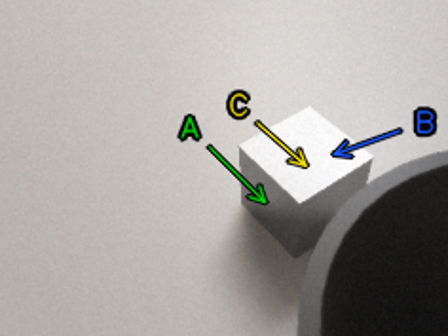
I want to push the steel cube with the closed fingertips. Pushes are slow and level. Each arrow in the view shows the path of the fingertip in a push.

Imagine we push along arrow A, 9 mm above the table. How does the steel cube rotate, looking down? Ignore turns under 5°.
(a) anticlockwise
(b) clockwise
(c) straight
a
